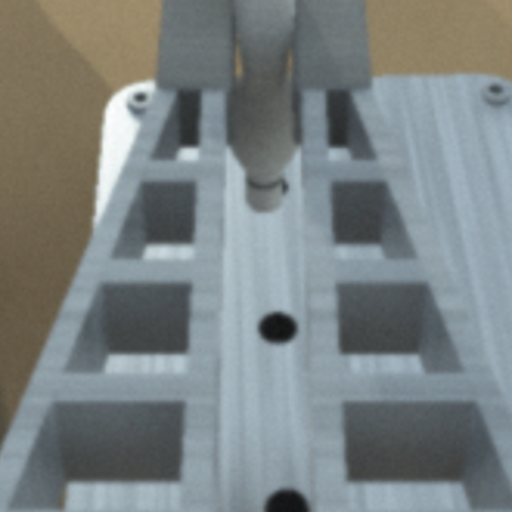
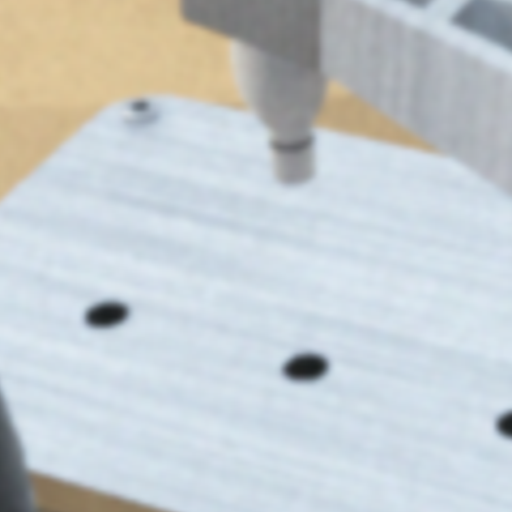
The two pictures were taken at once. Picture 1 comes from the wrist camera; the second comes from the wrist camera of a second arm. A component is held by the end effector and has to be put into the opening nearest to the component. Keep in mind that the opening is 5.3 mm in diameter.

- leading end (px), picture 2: (295, 173)
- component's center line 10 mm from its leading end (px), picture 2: (284, 83)
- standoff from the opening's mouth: 26.2 mm
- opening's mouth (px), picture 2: (305, 367)
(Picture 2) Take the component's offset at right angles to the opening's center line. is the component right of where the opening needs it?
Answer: yes
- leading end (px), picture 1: (264, 199)
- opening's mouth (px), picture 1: (277, 328)
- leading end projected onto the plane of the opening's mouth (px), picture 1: (264, 347)
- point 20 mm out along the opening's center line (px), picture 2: (285, 210)
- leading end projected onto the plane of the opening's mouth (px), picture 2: (321, 384)
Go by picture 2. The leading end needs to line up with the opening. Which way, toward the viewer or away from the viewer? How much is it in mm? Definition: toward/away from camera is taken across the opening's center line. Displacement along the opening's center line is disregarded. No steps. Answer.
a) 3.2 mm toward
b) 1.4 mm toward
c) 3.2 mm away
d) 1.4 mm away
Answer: c
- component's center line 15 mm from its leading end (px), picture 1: (263, 105)
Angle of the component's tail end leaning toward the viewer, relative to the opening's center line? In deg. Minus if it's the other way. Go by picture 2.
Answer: 0
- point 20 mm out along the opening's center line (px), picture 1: (278, 218)
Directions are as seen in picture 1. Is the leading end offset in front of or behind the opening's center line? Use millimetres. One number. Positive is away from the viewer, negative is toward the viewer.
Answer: -3.0
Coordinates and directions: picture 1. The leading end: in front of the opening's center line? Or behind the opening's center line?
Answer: in front
